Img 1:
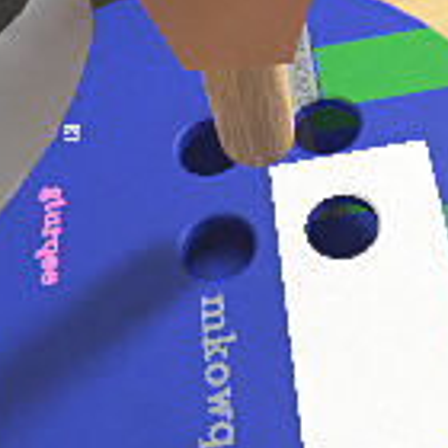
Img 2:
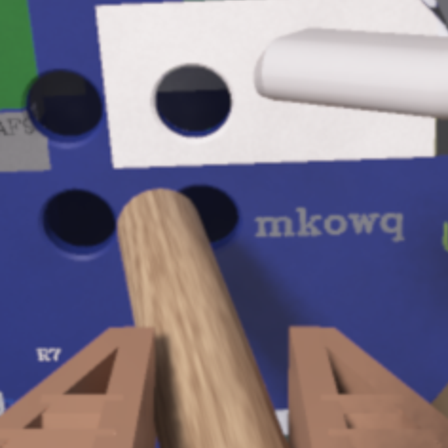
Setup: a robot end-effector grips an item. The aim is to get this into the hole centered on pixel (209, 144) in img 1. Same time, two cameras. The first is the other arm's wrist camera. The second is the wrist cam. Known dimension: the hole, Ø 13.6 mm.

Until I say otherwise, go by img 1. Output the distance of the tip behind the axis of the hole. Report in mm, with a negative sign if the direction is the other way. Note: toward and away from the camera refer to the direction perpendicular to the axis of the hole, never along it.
-20

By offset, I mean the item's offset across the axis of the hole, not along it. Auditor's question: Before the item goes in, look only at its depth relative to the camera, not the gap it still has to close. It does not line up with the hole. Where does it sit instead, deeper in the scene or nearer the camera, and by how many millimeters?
Nearer the camera, 20 mm

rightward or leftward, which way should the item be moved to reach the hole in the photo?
leftward

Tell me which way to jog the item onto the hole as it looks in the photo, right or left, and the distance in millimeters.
Left, 9 millimeters

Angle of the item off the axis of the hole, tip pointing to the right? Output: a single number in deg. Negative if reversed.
-1.4

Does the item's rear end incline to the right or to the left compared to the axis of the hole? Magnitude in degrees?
right, 1.4°

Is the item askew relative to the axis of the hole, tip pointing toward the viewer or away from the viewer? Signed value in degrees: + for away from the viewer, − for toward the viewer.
13.1
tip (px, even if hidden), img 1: [257, 134]
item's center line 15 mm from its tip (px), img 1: [249, 95]
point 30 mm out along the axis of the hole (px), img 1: [175, 46]
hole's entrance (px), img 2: [78, 224]
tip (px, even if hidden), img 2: [157, 224]
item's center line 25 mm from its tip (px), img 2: [179, 298]
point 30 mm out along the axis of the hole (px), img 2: [45, 314]
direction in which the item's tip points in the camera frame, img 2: [-0.17, -0.33, 0.93]
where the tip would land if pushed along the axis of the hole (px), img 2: [171, 160]
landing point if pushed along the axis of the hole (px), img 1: [280, 212]

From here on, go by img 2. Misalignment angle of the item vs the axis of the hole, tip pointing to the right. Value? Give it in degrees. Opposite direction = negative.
-10.5

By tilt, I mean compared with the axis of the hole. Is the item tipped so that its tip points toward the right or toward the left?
Its tip points toward the left.

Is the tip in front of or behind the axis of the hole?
in front

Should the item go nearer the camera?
No
